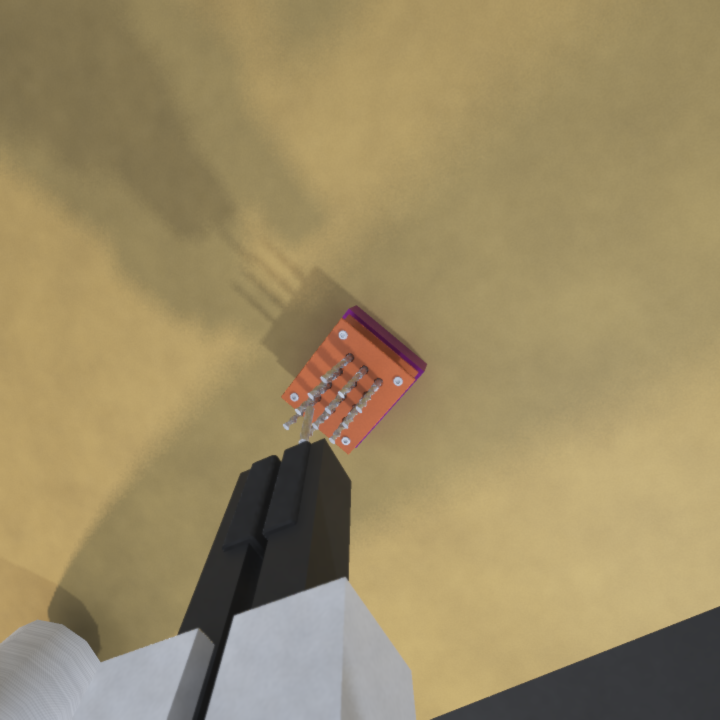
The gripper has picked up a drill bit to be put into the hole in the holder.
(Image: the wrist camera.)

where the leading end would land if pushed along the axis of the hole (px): [339, 380]

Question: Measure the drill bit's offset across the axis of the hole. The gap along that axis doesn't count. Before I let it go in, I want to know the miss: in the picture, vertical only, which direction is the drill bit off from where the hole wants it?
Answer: Up

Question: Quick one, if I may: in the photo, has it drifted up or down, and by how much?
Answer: Up, 20.1 mm
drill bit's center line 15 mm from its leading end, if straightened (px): [295, 422]
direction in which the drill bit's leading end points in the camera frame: [0.00, -0.41, 0.91]

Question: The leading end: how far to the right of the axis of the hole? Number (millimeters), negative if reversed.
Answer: -2.5

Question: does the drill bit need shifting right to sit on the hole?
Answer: yes
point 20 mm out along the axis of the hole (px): [332, 437]

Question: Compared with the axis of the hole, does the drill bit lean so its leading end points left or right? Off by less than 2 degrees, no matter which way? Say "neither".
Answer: left
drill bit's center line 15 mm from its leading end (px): [305, 430]

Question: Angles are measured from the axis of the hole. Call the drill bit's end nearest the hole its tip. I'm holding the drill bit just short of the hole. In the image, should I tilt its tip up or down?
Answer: Down

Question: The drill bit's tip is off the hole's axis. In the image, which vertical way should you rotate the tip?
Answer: Down
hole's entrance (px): [345, 421]
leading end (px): [310, 408]
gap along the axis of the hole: 40.4 mm
